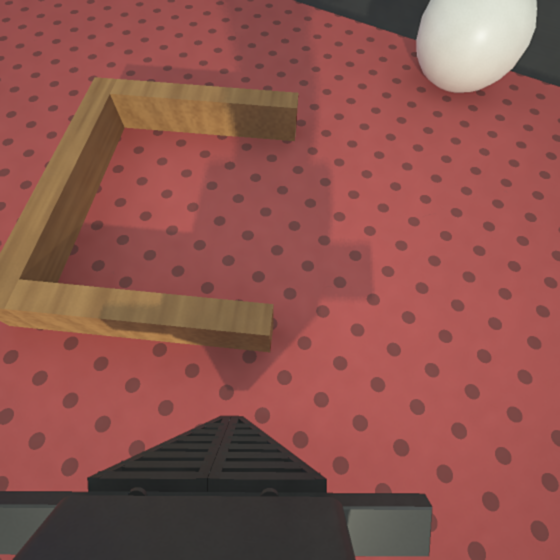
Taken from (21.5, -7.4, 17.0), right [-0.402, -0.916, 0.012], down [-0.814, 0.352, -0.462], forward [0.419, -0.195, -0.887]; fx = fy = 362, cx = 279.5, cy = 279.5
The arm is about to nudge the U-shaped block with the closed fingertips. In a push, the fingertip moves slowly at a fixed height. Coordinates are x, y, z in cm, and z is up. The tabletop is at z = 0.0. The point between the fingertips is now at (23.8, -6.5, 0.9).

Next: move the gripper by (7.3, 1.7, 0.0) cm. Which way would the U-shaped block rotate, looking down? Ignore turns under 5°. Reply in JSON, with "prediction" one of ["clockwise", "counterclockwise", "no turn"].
{"prediction": "no turn"}
